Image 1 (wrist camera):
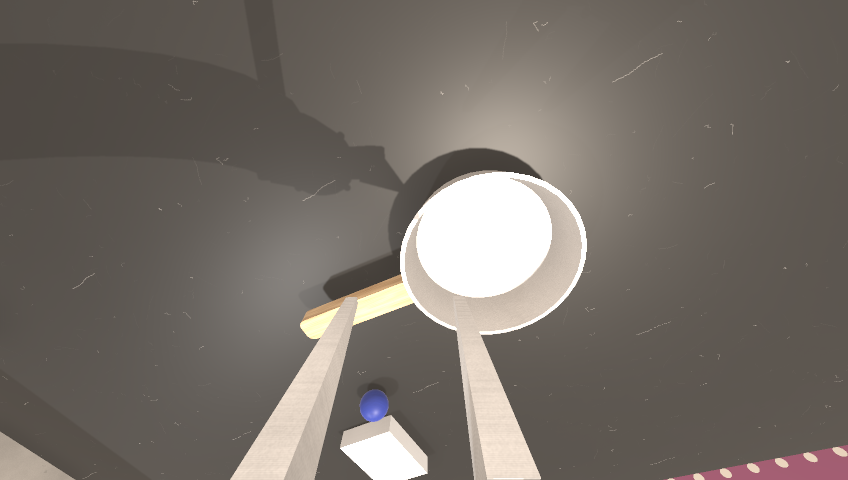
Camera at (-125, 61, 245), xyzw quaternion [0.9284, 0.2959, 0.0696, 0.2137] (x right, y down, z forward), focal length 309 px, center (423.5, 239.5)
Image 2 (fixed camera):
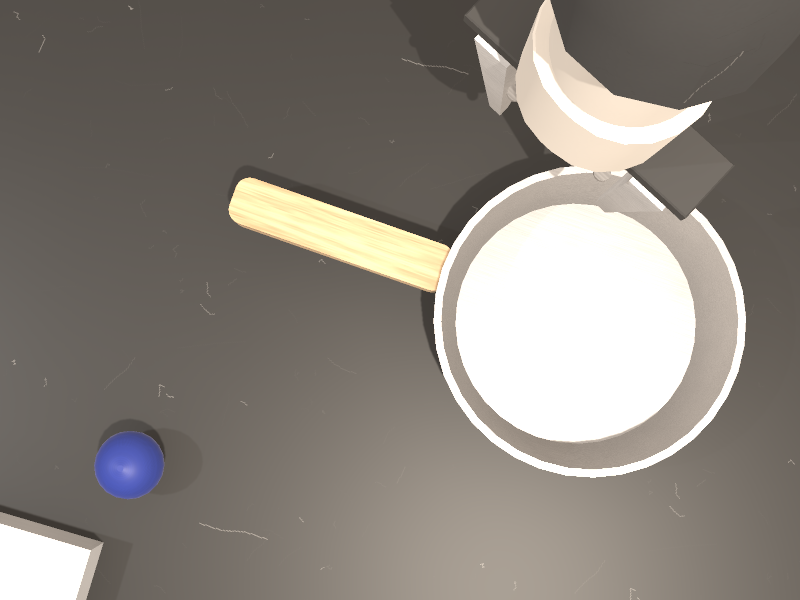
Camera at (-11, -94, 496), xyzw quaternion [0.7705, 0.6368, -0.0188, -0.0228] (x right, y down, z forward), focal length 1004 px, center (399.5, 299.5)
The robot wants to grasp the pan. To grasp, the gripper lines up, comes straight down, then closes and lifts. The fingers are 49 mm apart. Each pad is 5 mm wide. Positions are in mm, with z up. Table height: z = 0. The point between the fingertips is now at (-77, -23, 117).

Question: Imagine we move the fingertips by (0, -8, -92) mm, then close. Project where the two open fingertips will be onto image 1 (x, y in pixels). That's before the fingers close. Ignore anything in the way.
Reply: (375, 235) and (437, 235)

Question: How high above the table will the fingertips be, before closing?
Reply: 25 mm

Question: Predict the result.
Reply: It swings in the fingers, since they grip too far from its center of mass.
